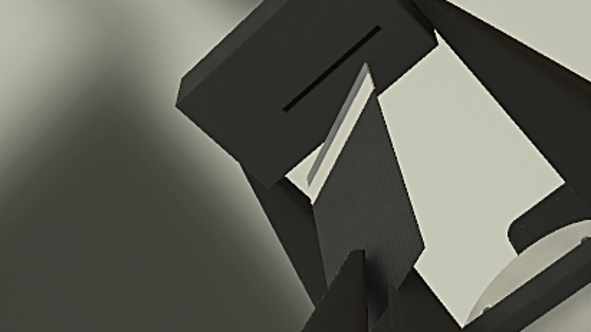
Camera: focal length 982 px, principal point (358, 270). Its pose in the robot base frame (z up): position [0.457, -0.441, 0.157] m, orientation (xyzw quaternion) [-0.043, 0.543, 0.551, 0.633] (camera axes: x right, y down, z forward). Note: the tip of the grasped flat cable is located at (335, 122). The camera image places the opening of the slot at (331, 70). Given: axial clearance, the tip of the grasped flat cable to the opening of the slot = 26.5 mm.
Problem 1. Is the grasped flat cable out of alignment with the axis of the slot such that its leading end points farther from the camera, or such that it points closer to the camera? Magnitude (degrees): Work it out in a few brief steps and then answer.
If it were straight, the grasped flat cable would be seen about 26° from end-on
It's seen about 32° from end-on
Its tail end leans 32 - 26 = 6° farther from the camera, so its leading end points closer to the camera
So: 6° closer

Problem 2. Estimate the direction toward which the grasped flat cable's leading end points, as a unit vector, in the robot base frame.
[0.99, 0.16, 0.07]

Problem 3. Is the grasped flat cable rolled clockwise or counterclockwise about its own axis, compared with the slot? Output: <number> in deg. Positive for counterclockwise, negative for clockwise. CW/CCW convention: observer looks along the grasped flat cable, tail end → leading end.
23

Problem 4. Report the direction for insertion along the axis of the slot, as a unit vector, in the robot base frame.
[0.96, 0.28, 0.07]

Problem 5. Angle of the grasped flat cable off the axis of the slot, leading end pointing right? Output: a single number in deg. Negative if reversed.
-5

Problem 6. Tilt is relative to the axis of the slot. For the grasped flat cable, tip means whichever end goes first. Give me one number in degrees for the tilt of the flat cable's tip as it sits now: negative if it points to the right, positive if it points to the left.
+5°

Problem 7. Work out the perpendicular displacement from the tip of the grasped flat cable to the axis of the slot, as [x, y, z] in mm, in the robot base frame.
[-0.1, 0.1, 0.2]

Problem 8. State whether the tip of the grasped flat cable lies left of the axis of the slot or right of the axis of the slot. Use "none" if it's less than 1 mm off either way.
none

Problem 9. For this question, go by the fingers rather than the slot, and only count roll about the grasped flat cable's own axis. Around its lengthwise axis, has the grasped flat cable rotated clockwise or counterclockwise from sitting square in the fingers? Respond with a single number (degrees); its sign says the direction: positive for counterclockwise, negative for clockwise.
-29
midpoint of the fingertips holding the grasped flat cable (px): (375, 257)
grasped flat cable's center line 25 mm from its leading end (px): (353, 195)
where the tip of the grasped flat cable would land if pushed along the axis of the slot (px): (331, 69)
